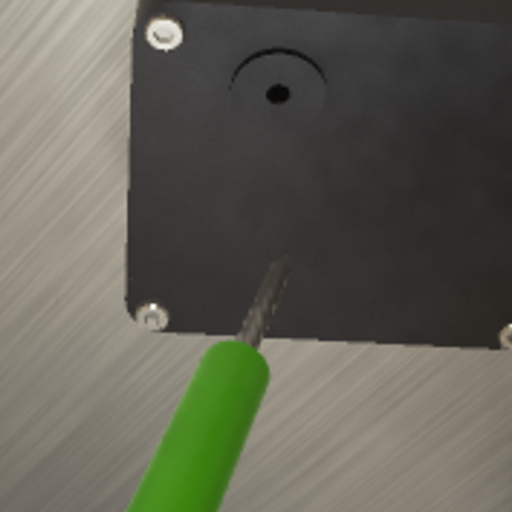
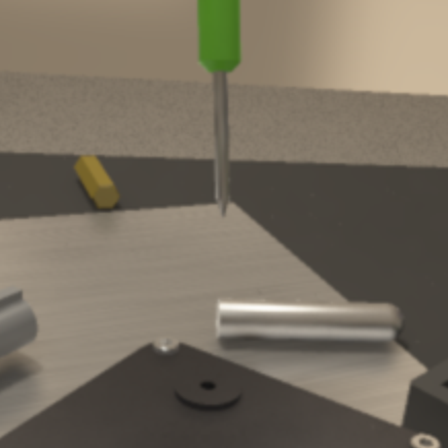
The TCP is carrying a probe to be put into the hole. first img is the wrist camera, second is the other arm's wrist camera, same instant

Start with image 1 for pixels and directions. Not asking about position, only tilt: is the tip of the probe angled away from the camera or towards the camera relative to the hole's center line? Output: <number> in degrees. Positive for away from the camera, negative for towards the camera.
14

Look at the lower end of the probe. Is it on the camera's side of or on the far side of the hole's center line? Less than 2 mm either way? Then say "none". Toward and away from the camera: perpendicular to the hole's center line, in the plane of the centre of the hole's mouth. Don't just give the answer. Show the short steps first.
Image 1: tip at x=286, y=256, hole at x=278, y=94
Image 2: tip at x=223, y=217, hole at x=208, y=385
Let g be the gap along the axis, d the offset away from image 1's camera, and s the offset to the right in image 1
s ≈ 0.5 mm
In image 1 it looks 23.8 mm out along the axis: 0.55 g + 0.84 d = 23.8
In image 2 it looks 36.6 mm out along the axis: 0.84 g - 0.49 d - 0.22 s = 36.6
Solving: g = 43.6 mm, d = -0.2 mm
=> none

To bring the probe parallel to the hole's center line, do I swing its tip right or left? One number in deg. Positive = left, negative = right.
12

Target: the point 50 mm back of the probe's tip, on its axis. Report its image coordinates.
x=198, y=452

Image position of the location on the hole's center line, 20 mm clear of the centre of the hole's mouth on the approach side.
x=280, y=162

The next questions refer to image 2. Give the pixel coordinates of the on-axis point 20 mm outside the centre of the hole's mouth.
x=213, y=312

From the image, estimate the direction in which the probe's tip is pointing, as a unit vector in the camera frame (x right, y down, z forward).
[0.01, 0.98, 0.18]

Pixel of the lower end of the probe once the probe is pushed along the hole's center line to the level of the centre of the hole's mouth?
x=210, y=385

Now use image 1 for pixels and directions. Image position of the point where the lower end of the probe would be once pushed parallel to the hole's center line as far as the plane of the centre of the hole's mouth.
x=281, y=94
